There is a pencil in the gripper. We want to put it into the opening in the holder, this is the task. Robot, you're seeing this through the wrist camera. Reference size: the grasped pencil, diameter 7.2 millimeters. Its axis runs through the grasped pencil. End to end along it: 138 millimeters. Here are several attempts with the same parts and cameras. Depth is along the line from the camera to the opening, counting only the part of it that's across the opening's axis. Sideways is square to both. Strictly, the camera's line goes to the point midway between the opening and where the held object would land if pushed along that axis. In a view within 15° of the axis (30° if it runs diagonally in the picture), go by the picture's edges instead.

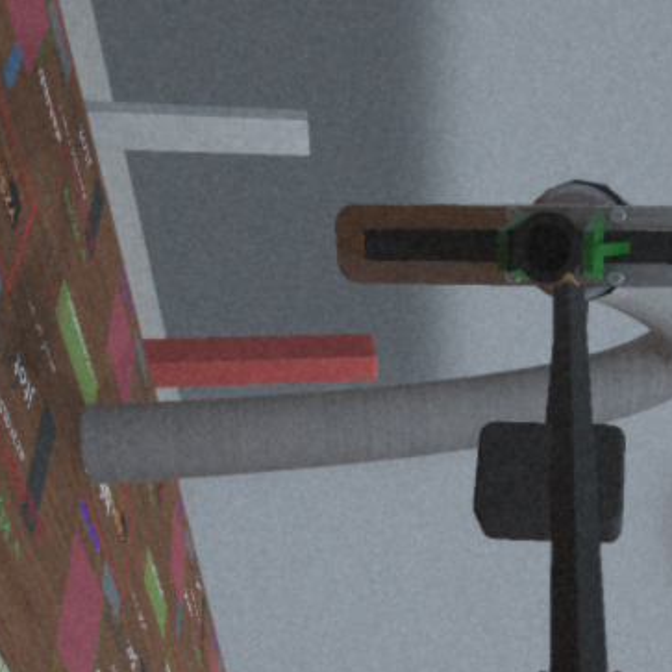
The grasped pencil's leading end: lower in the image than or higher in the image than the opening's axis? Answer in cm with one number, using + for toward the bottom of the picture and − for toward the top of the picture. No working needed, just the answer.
0.42

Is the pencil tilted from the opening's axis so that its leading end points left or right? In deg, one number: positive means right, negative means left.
0
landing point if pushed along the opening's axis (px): (566, 266)

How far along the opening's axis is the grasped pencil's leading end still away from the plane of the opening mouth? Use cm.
Hard to tell when looking along the axis: probably 2.70 to 4.90 cm. A side view would help.

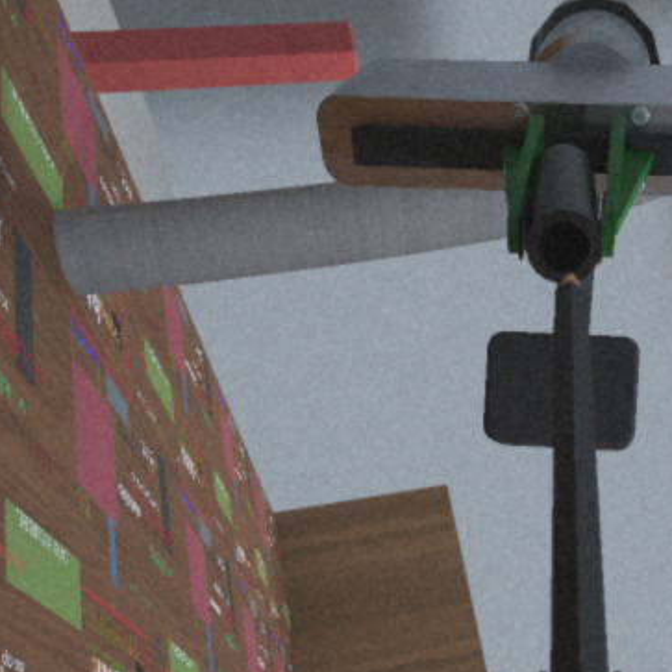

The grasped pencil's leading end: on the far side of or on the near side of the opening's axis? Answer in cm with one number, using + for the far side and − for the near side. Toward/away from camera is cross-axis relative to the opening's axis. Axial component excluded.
0.14

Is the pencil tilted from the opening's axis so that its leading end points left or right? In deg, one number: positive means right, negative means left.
0
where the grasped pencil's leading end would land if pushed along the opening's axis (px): (569, 253)
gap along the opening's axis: 1.01 cm

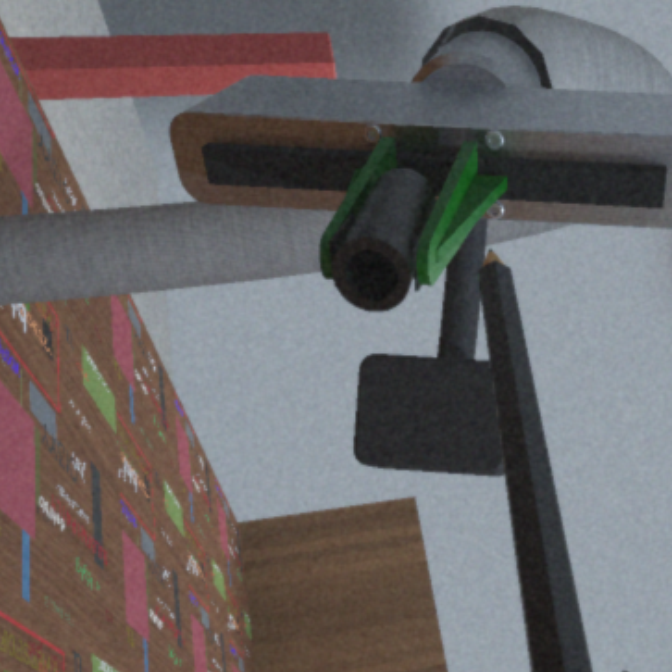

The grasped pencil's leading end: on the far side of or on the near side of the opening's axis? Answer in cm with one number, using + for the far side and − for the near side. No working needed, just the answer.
-1.54

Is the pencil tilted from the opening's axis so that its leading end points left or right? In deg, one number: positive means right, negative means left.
-8
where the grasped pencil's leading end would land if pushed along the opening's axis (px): (491, 245)
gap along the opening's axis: 0.27 cm

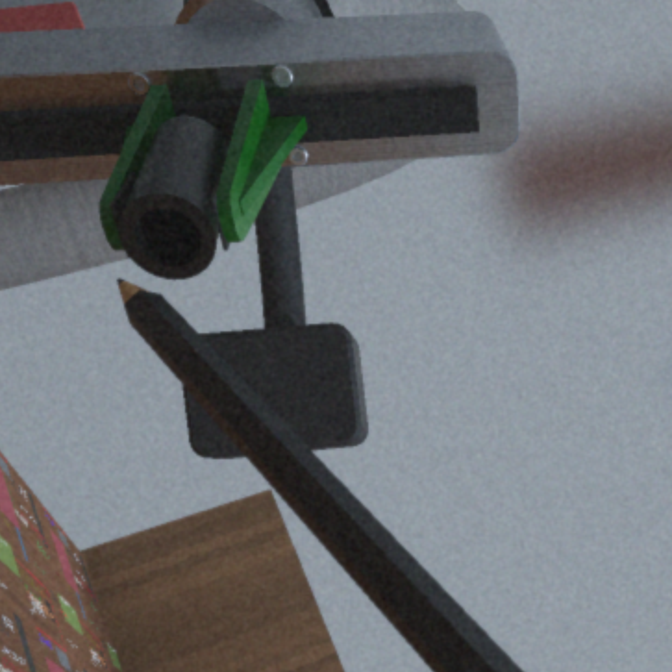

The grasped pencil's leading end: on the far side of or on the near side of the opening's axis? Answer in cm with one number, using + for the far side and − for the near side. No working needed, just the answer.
0.65

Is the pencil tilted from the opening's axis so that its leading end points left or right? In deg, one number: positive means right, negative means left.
-25
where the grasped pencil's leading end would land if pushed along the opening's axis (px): (127, 256)
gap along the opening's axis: 1.02 cm

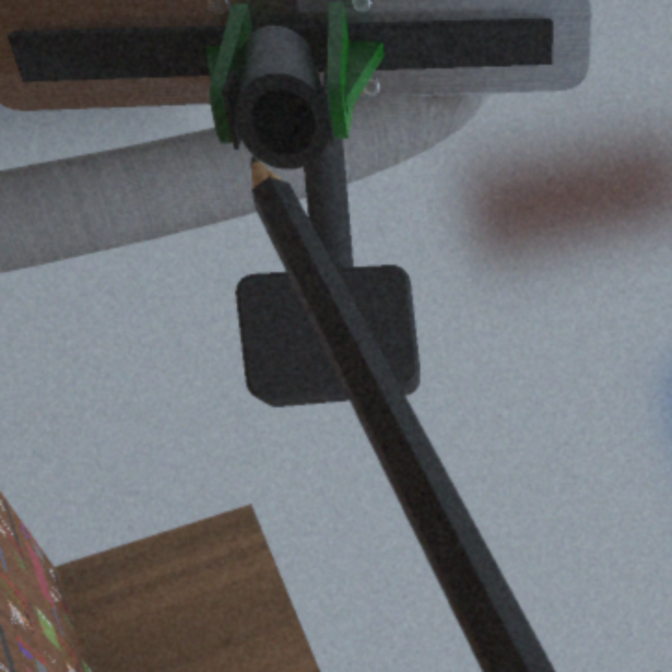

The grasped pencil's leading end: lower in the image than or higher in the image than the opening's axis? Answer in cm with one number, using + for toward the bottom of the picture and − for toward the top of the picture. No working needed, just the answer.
0.27

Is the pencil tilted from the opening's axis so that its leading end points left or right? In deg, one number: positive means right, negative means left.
-12
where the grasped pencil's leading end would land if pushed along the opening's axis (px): (253, 141)

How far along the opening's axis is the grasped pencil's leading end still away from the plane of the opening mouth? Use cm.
Hard to tell when looking along the axis: probably 0.90 to 2.70 cm. A side view would help.

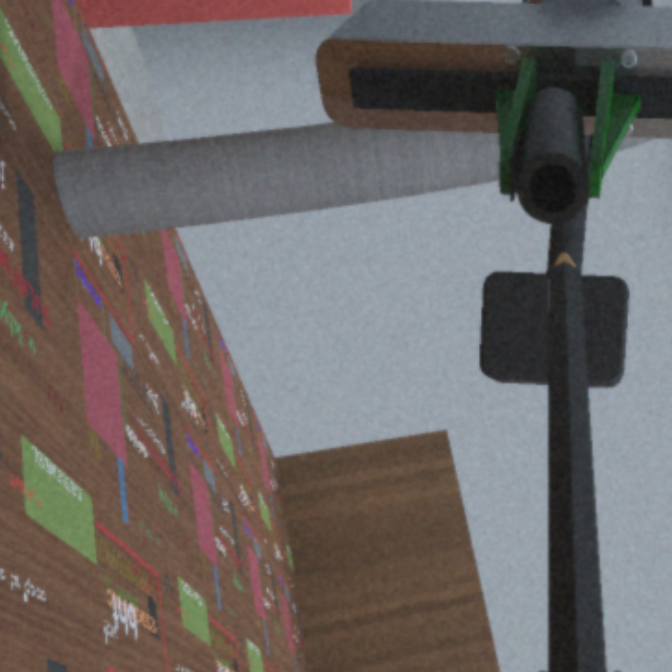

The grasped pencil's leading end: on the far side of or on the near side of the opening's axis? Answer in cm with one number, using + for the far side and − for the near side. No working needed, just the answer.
0.12

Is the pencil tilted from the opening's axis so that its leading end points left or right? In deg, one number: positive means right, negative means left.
0
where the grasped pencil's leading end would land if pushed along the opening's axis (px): (562, 194)
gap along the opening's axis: 2.96 cm

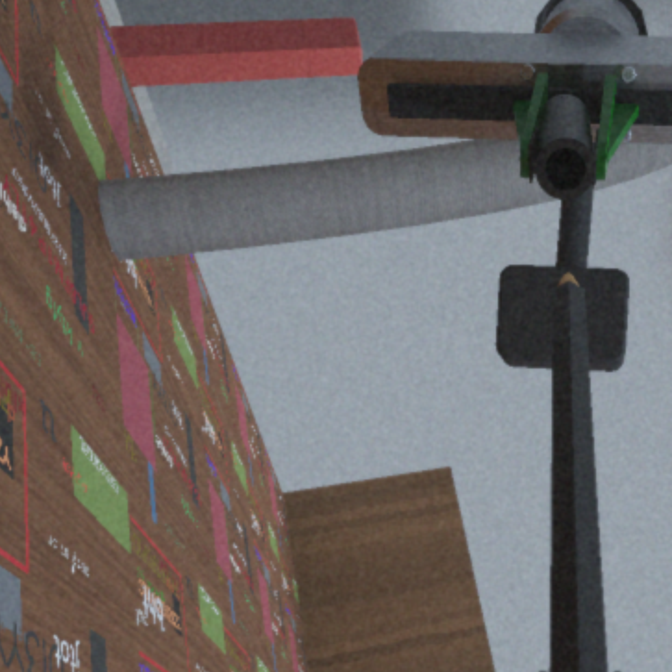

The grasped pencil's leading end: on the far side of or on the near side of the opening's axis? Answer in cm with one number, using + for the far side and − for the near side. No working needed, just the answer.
0.00

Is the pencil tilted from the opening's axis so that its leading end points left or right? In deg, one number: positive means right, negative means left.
0
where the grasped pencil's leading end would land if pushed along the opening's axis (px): (565, 169)
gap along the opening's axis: 6.91 cm
